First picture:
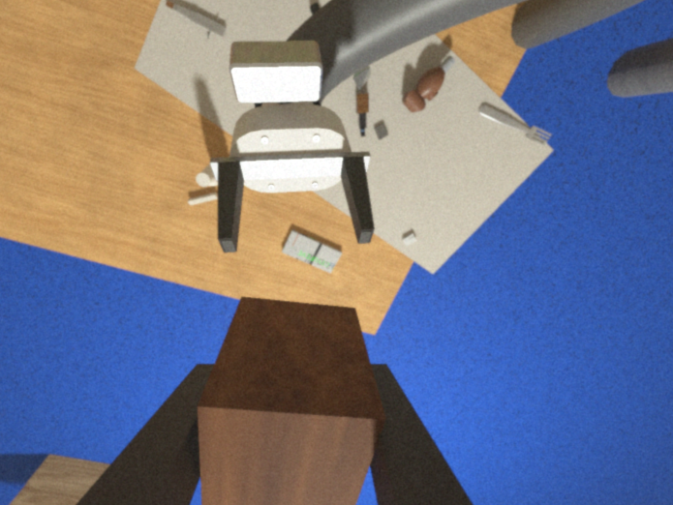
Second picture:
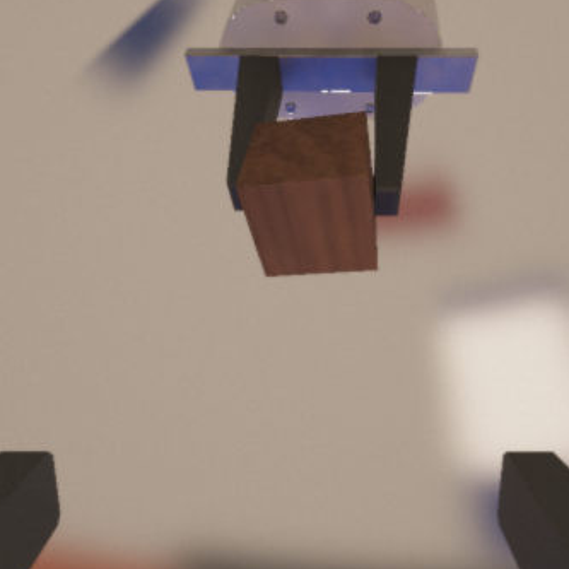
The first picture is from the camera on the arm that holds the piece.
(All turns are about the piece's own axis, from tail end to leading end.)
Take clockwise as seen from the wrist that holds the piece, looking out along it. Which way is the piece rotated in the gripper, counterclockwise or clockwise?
Clockwise
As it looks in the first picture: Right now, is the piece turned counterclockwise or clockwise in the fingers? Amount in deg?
8° clockwise
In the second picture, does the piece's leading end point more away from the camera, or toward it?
Toward
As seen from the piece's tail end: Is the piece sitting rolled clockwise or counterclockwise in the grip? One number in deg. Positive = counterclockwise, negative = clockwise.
-8
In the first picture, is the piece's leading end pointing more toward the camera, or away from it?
Away
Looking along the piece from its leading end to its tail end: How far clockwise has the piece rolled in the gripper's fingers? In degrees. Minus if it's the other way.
-8
